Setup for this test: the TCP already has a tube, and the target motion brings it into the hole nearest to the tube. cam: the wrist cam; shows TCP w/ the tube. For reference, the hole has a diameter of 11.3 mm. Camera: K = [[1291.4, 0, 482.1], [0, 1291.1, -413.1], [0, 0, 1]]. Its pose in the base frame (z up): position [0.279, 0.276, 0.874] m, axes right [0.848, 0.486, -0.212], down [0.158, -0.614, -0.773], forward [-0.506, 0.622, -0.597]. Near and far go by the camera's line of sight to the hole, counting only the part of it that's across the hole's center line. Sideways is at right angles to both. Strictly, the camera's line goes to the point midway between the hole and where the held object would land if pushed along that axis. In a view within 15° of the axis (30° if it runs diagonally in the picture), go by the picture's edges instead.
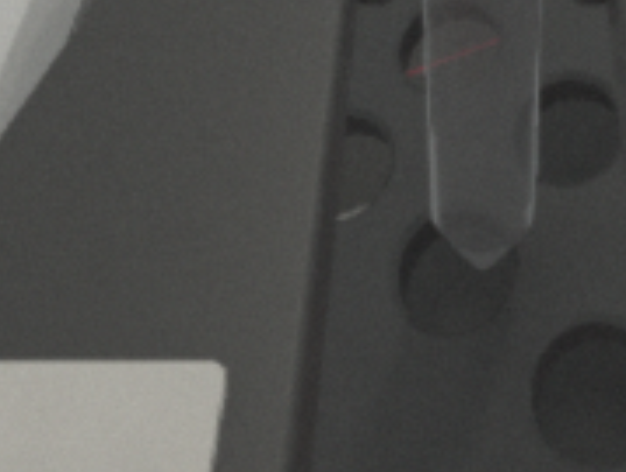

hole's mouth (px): (453, 266)
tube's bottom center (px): (482, 256)
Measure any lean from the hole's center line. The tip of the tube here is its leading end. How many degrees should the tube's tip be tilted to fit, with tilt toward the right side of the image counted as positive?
14°
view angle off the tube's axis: 31°
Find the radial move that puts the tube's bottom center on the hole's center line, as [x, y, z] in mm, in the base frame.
[-2.3, -1.8, 0.0]
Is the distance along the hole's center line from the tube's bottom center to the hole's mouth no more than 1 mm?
yes
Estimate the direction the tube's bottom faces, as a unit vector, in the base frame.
[-0.13, -0.19, -0.97]
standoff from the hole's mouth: 0.4 mm
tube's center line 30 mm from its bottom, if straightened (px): (403, 84)
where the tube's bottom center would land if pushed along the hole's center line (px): (483, 258)
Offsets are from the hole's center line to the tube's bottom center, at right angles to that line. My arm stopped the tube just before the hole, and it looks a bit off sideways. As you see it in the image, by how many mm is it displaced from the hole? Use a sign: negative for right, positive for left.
-2.8 mm
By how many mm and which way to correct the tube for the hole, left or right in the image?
2.8 mm left
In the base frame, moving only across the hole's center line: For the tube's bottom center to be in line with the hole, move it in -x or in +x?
-x
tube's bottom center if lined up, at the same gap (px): (452, 264)
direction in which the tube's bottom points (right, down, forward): [0.00, 0.85, 0.53]
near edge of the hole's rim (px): (478, 320)
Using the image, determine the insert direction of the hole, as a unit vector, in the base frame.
[0.00, 0.00, -1.00]
